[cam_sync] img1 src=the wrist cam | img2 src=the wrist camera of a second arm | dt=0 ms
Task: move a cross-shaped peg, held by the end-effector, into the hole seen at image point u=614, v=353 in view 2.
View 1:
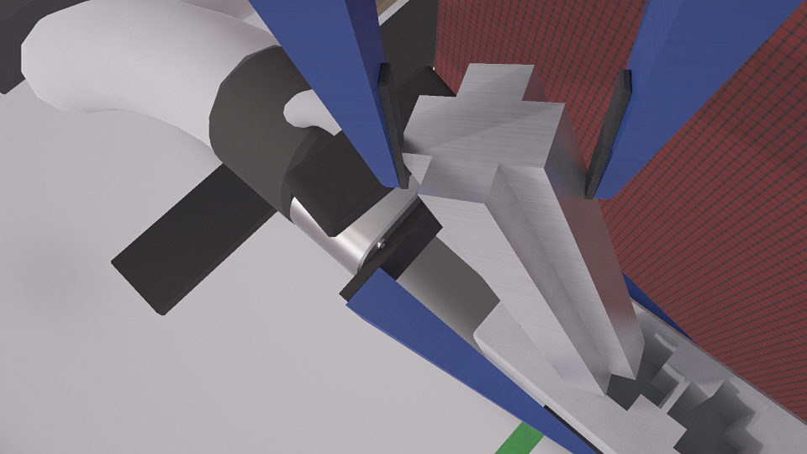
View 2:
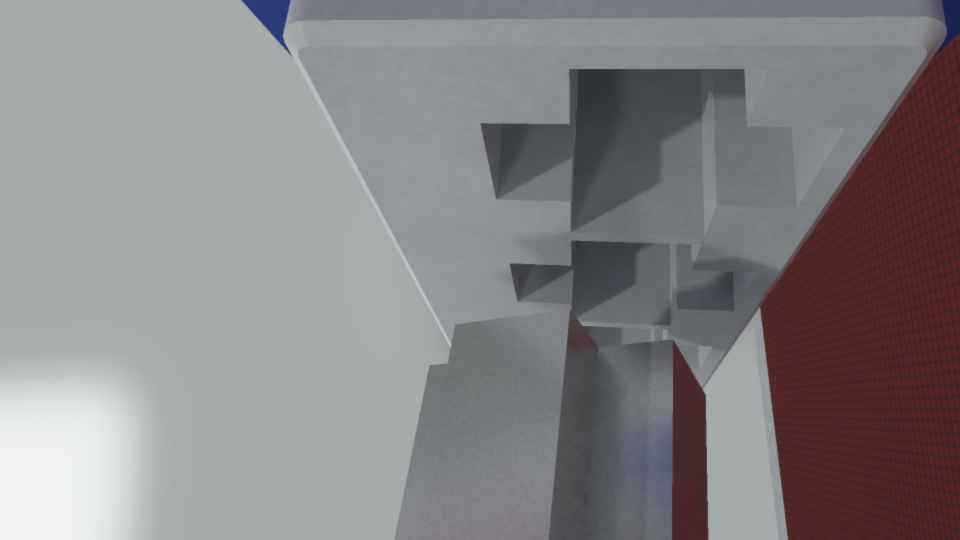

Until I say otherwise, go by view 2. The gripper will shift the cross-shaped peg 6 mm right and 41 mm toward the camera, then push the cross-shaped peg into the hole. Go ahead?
Not yet. That move goes the wrong way. Tilt the cross-shaped peg's tail end 12° away from the camera, pivoting on its tip. Turn it 22° clockwise, as seen from its tail end. Move the cross-shaped peg 6 mm right and 41 mm away from the camera. Then push it straight in.
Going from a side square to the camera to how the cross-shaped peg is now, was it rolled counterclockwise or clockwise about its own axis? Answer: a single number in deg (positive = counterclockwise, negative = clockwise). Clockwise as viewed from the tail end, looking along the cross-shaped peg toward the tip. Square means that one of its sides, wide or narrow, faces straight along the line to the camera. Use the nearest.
25
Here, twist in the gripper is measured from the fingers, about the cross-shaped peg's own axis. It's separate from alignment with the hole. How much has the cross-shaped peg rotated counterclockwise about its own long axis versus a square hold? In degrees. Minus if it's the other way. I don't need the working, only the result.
-15
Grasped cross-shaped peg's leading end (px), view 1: (596, 350)
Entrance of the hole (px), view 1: (720, 427)
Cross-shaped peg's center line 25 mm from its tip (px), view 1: (582, 324)
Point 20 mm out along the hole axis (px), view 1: (735, 421)
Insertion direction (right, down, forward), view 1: [0.23, 0.37, 0.90]
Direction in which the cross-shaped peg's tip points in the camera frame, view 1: [0.40, 0.45, 0.80]
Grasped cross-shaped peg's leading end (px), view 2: (564, 379)
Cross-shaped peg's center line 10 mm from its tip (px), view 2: (555, 471)
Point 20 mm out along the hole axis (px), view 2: (611, 481)
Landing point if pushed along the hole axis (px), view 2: (570, 252)
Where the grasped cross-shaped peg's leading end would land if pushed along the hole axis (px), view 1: (595, 358)
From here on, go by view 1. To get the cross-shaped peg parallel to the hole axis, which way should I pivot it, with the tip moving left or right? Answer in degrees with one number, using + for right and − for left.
-10
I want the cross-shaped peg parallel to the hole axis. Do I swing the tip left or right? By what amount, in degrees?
10° left
